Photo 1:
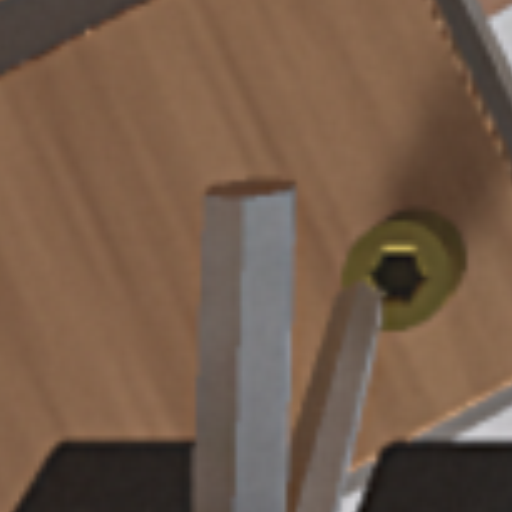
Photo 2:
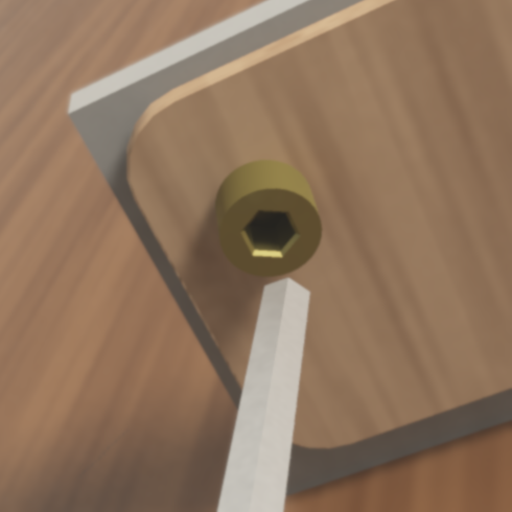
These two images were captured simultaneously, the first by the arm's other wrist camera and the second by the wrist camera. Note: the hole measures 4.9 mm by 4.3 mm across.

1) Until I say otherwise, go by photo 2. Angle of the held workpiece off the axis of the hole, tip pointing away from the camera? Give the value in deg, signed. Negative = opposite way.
+6

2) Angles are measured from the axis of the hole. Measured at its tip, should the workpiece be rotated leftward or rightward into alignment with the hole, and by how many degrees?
Leftward, 11°

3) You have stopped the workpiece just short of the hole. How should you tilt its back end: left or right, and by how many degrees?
Right, 11°
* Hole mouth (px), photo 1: (396, 276)
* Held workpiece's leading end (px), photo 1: (359, 305)
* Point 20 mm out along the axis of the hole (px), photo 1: (328, 332)
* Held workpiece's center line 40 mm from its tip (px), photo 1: (312, 484)
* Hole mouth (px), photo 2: (270, 233)
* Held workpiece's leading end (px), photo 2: (286, 298)
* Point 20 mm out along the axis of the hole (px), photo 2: (299, 361)
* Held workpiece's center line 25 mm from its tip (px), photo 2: (254, 493)
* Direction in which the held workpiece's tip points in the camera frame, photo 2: [0.25, -0.40, 0.88]
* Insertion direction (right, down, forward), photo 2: [0.05, -0.46, 0.89]
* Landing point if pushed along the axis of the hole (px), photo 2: (271, 233)
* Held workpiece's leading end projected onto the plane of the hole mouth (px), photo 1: (395, 276)
